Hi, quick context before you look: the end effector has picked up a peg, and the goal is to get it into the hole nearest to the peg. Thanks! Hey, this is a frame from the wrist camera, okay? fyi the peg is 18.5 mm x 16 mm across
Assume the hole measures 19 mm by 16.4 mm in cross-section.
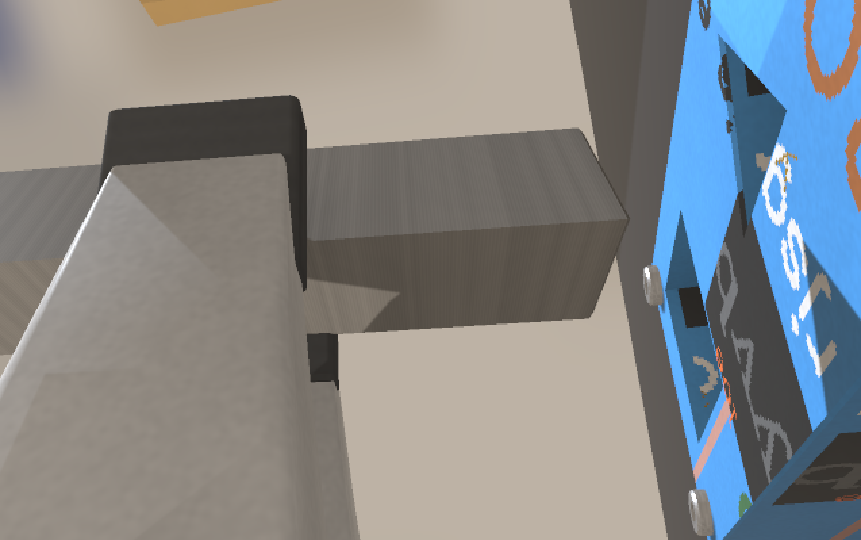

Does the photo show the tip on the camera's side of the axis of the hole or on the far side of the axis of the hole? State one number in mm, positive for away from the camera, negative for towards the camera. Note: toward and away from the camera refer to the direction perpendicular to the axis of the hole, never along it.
-5.1

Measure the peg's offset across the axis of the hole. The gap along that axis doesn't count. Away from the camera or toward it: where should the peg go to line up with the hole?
Away from it

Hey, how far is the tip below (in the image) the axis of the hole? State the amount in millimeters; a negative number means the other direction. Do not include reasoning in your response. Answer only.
+6.4

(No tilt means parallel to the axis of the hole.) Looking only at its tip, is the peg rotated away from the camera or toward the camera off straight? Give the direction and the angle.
Away from the camera, 8°

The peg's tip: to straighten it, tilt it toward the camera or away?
Toward, by 8°.

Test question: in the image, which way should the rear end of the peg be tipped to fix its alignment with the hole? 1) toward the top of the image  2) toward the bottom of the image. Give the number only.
2

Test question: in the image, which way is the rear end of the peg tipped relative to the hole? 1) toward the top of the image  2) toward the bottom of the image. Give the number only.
1

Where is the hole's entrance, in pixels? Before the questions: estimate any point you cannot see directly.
(746, 129)

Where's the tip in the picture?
(600, 222)

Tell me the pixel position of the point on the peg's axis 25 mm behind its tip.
(325, 241)

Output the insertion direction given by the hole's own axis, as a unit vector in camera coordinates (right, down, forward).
[0.97, -0.13, -0.20]

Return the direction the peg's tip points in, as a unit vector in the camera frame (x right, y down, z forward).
[1.00, -0.07, -0.06]

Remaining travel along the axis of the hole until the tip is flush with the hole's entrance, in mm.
14.3 mm

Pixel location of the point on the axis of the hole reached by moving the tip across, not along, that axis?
(587, 154)

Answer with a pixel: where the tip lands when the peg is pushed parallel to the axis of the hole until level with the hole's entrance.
(771, 198)

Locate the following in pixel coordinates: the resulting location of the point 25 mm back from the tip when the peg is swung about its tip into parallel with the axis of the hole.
(333, 259)
